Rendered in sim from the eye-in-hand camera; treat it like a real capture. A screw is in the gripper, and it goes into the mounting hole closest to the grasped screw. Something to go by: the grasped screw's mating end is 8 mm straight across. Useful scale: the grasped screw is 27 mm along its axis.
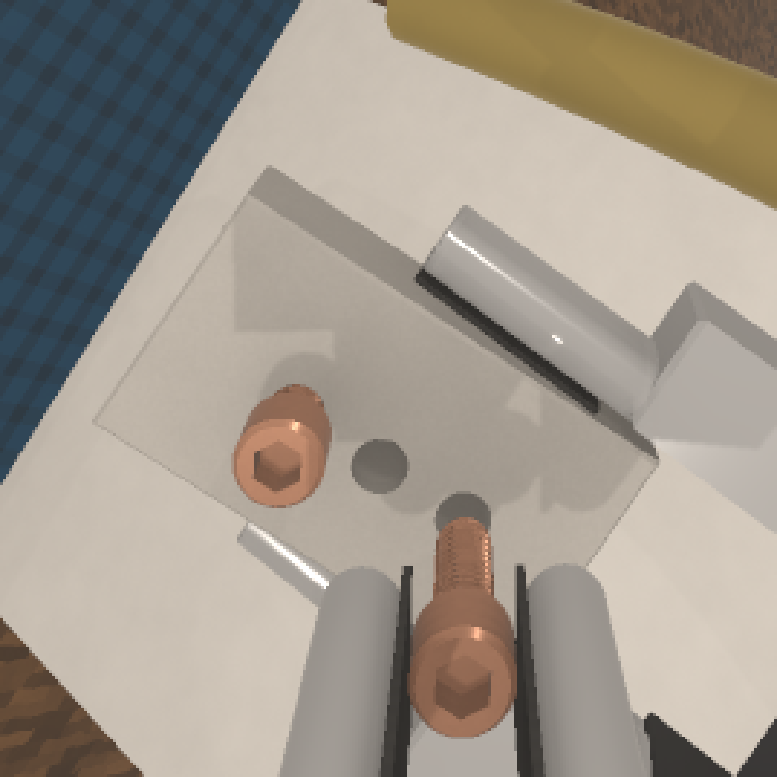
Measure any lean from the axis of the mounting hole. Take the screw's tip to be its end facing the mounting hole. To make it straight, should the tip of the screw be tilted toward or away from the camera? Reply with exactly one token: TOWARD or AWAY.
TOWARD
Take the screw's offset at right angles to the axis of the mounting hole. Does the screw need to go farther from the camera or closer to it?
Farther from the camera, by 1.4 mm.
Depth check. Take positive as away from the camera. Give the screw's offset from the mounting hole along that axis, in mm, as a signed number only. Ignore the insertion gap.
-1.4
